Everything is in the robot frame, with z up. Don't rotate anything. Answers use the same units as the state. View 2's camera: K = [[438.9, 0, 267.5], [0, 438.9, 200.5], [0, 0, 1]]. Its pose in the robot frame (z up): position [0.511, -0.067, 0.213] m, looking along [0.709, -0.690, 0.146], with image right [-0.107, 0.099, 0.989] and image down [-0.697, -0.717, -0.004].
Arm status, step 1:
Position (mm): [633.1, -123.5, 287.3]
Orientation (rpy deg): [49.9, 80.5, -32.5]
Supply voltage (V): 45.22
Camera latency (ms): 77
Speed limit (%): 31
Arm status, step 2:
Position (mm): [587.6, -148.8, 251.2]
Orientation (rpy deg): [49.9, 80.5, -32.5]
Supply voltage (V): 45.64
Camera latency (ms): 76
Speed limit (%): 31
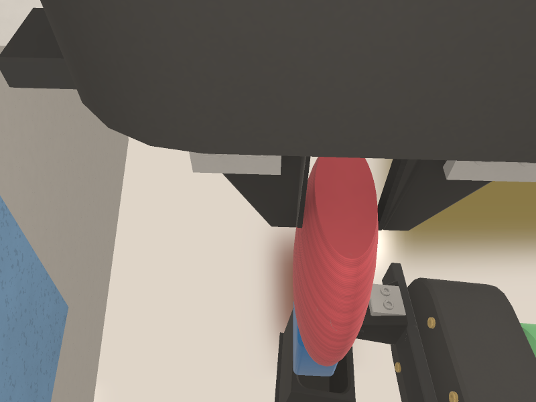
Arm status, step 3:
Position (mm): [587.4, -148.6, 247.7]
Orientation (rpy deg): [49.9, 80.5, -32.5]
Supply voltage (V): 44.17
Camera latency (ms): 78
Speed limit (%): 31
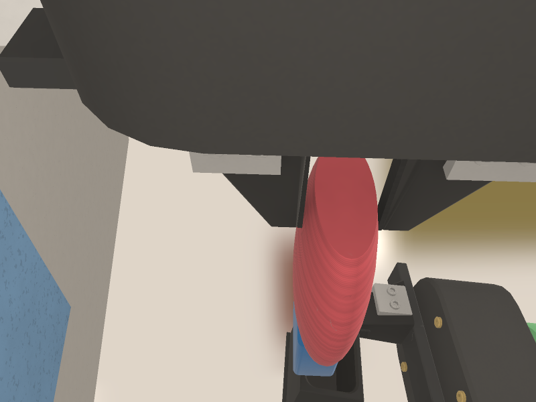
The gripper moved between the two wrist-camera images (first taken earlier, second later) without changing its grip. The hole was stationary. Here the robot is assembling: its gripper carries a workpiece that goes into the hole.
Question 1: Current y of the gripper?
-148.6

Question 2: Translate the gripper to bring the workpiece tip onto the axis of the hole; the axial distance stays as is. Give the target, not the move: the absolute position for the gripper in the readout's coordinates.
[586.5, -149.3, 257.4]

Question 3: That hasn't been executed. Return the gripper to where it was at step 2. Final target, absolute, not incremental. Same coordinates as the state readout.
[587.6, -148.8, 251.2]
